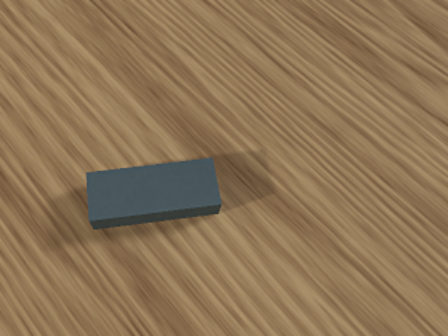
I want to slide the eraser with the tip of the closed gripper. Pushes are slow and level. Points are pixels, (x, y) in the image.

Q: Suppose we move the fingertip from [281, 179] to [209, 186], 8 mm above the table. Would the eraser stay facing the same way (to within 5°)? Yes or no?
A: Yes
